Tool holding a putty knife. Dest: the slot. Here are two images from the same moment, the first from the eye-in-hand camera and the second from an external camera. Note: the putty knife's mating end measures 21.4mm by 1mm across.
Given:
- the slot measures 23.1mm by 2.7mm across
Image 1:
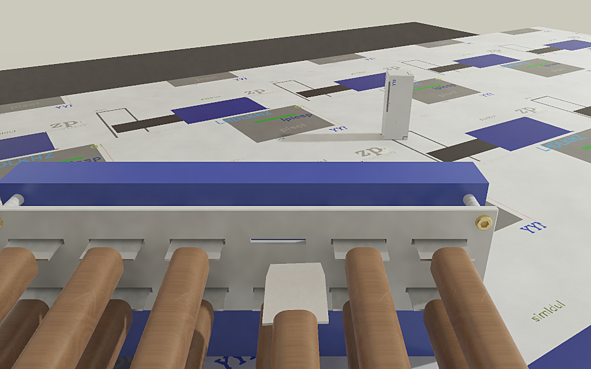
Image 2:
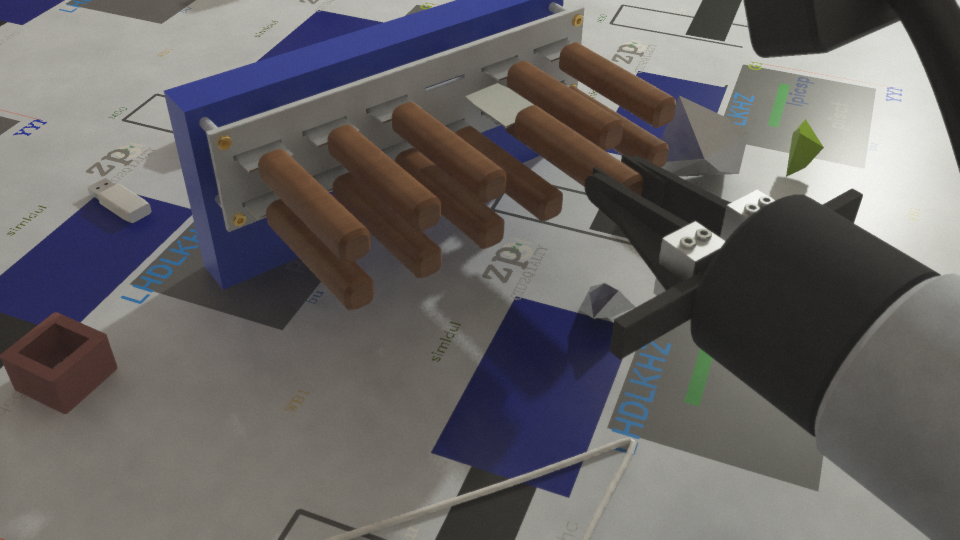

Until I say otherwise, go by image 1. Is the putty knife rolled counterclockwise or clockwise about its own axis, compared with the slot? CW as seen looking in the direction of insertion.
Counterclockwise
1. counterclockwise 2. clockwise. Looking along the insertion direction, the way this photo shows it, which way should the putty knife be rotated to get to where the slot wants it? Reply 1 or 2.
2
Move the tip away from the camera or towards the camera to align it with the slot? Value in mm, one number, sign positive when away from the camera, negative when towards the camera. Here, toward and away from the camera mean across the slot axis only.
3.2
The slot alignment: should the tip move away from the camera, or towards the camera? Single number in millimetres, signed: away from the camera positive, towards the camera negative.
3.2
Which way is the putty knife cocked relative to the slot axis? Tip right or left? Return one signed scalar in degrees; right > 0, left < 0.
0
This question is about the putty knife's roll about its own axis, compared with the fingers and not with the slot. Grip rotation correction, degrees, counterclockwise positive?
-2°
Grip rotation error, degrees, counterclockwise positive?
+2°
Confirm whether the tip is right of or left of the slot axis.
Right
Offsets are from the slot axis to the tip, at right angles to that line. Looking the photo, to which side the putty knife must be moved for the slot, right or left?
Left
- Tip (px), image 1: (295, 263)
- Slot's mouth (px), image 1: (278, 241)
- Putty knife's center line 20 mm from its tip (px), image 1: (295, 298)
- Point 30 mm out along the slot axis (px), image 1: (275, 287)
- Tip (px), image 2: (481, 90)
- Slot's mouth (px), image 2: (445, 83)
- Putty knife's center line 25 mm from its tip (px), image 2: (514, 112)
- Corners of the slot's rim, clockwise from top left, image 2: (425, 87), (464, 73), (464, 78), (425, 92)
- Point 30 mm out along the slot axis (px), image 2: (482, 109)
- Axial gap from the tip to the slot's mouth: 19.8 mm
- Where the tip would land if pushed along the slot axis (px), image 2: (457, 73)
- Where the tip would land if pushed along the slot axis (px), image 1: (295, 235)
